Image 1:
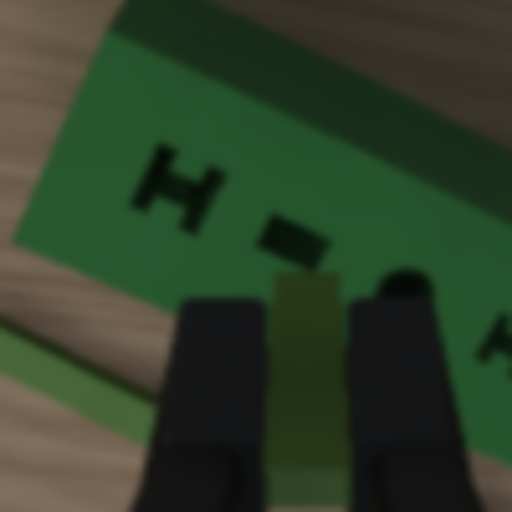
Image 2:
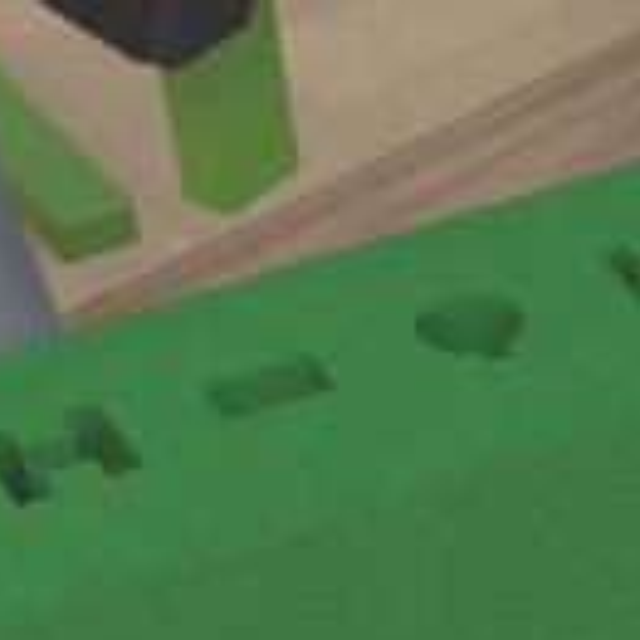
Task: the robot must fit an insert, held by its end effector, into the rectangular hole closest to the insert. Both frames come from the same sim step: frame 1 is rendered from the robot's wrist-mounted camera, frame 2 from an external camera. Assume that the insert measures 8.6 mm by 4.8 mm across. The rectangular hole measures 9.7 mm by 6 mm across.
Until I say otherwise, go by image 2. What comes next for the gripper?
Roll the insert 27 deg clockwise, as seen from its back end. Move the insert 1 mm left and 2 mm closer to the camera. Then slide it straight in.
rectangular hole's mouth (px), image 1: (293, 243)
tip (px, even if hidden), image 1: (307, 287)
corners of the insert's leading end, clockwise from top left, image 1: (277, 273), (336, 273), (336, 301), (277, 301)
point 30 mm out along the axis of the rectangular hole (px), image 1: (291, 337)
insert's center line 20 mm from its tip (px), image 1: (307, 358)
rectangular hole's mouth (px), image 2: (268, 387)
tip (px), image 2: (243, 188)
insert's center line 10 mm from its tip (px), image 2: (223, 73)
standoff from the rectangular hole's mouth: 17 mm
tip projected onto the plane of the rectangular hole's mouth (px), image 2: (275, 373)
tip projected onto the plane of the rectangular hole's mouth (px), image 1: (307, 238)
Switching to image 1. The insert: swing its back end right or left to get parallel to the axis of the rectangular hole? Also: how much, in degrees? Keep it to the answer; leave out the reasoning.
0 deg
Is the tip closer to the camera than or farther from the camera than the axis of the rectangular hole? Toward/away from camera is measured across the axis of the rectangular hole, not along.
closer
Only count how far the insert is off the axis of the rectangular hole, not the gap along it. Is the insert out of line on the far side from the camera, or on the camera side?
On the camera side, 1 mm.
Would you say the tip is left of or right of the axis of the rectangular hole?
right
